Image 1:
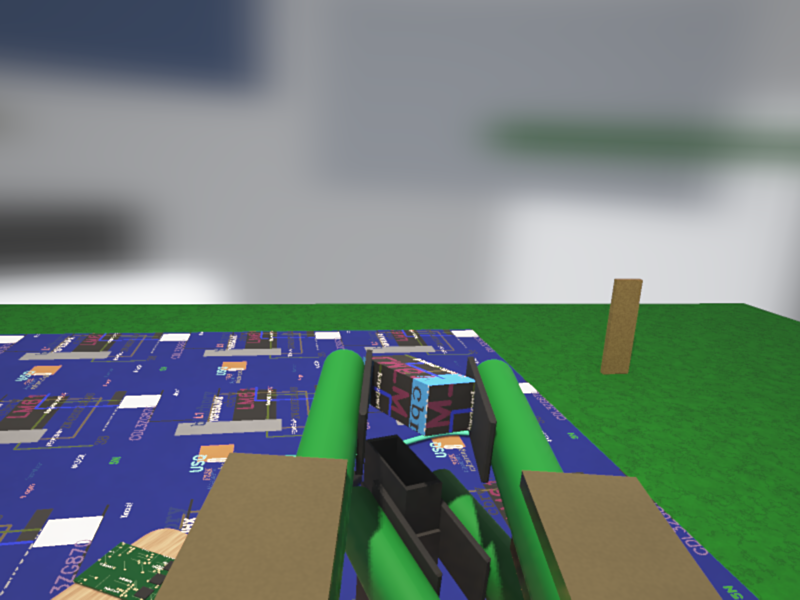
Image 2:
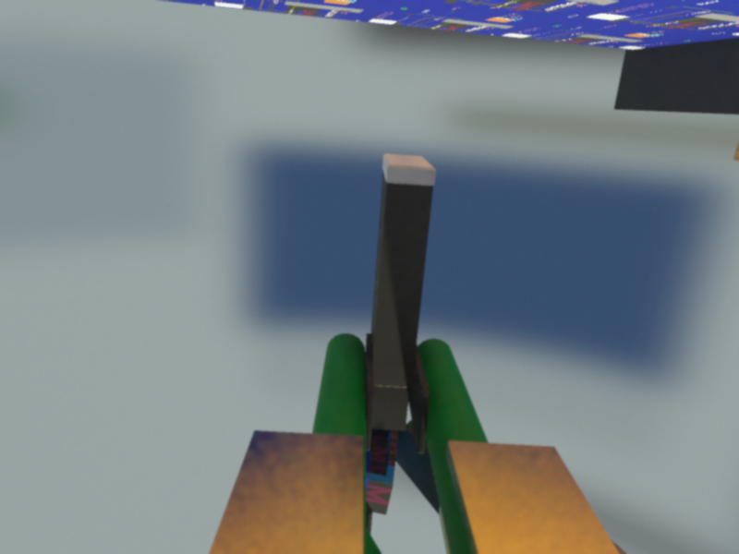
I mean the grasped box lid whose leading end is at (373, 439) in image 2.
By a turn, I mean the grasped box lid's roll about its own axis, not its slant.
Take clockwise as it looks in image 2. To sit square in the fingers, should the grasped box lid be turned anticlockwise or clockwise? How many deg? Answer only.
Anticlockwise, 30.8 deg
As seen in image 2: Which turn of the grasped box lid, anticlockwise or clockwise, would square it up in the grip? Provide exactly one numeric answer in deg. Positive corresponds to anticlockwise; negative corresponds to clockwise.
30.8
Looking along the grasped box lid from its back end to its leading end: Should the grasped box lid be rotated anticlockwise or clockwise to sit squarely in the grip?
Clockwise
